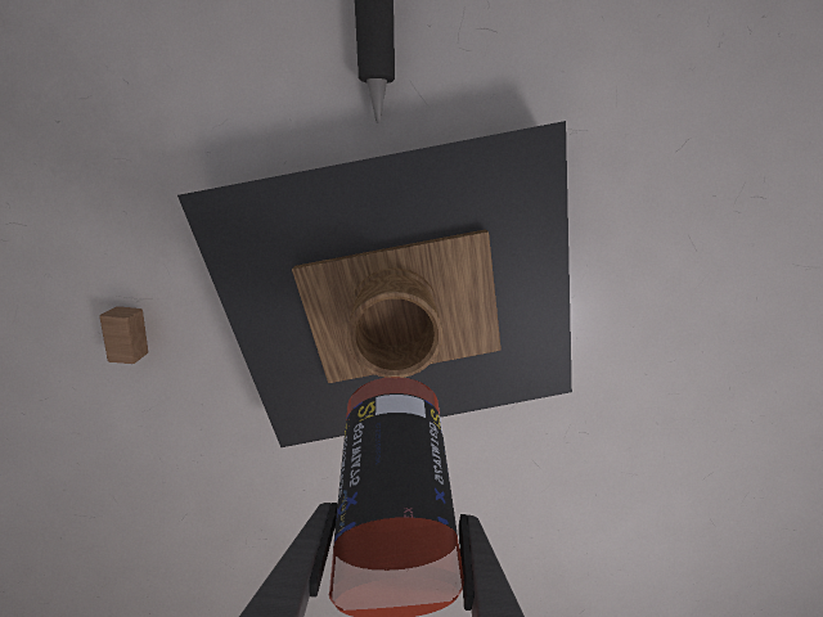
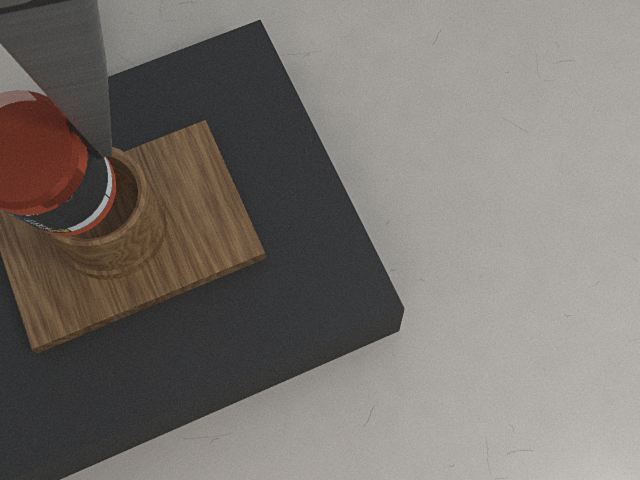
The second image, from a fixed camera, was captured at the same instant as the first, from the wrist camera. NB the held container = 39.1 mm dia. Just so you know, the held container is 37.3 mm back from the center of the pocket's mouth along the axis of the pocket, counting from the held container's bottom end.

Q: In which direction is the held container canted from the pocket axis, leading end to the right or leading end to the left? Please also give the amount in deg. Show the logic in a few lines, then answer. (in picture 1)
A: Leading end at (393, 404)
50 mm back along its center line: (396, 526)
If it were straight, that would be at (393, 502)
The difference has a component of 2.1 px to the right
At about 3.14 px/mm, that's 2.1 / 3.14 = 0.7 mm
Its rear end leans asin(0.7 / 50) = 1° that way, so its leading end points to the left
Answer: Left, 1°

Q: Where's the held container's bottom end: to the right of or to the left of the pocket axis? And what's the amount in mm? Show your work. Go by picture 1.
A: Leading end at (393, 404), pocket at (395, 337)
Gap along the axis ≈ 37.3 mm
Pushed straight in, it lands at (393, 362)
Its miss has a component of 2.4 px to the left
Scale that way ≈ 1.91 px/mm
Offset = 2.4 / 1.91 = 1.3 mm
Answer: Left, 1.3 mm

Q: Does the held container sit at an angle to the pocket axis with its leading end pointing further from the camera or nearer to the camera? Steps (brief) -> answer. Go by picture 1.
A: If it were straight, the held container would be seen about 36° from end-on
It's seen about 51° from end-on
Its rear end leans 51 - 36 = 15° further from the camera, so its leading end points nearer to the camera
Answer: Nearer

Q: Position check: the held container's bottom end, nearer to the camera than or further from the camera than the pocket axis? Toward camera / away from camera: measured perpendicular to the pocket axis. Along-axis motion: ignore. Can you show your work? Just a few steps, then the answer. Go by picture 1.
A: Picture 1: leading end at (393, 404), pocket at (395, 337)
Picture 2: leading end at (67, 187), pocket at (90, 193)
Let g be the gap along the axis, d the offset away from picture 1's camera, and s the offset to the right in picture 1
s ≈ -1.3 mm
In picture 1 it looks 29.2 mm out along the axis: 0.43 g + 0.9 d + 0.01 s = 29.2
In picture 2 it looks 6.7 mm out along the axis: 0.48 g - 0.82 d - 0.31 s = 6.7
Solving: g = 37.8 mm, d = 14.4 mm
Answer: Further
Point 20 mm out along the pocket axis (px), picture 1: (395, 356)
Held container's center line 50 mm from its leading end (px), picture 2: (33, 161)
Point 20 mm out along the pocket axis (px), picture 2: (78, 174)
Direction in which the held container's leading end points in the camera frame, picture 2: [-0.05, 0.12, 0.99]
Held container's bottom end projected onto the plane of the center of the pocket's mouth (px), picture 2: (91, 223)
